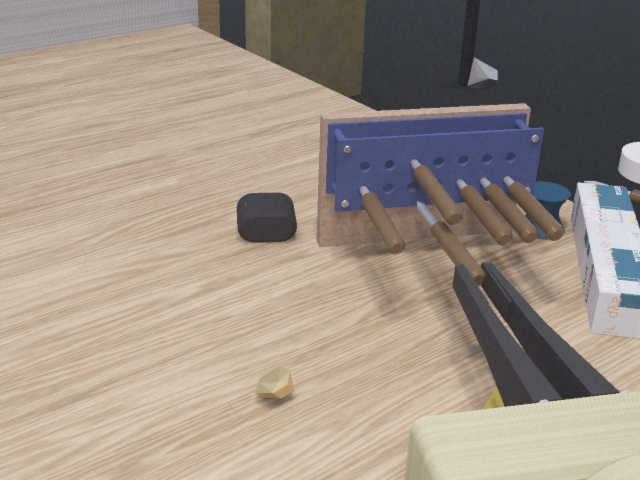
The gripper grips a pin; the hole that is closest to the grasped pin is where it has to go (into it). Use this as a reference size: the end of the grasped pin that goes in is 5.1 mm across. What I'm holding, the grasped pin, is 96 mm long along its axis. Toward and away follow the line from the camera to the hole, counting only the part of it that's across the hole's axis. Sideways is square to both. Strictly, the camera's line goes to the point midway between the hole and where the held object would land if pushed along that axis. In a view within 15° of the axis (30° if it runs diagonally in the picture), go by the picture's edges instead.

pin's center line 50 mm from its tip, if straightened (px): (445, 242)
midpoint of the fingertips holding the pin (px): (470, 272)
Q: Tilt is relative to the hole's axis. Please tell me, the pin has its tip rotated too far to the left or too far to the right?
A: Too far to the left.
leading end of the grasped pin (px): (417, 201)
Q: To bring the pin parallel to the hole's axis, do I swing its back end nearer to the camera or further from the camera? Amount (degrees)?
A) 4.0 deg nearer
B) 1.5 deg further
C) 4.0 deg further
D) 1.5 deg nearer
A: B
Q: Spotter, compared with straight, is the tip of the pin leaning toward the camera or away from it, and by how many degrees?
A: Away from the camera, 1.5°
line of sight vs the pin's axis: 31.0 deg
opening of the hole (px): (412, 187)
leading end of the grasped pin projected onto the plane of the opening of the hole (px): (408, 189)
